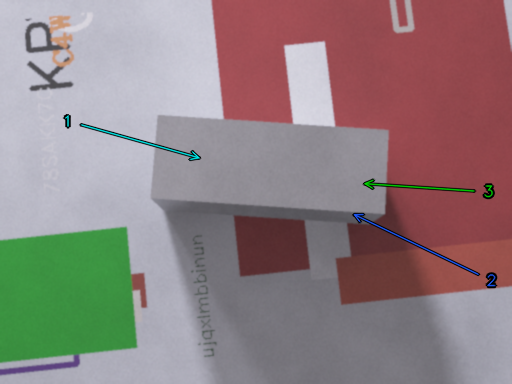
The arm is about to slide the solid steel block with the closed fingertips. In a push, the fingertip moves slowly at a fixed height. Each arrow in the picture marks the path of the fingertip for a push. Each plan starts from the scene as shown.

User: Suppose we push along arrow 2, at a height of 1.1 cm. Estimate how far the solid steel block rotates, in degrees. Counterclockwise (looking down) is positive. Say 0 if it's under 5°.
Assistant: 0

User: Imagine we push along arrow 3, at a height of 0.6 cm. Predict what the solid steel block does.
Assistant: It slides along with almost no turn.
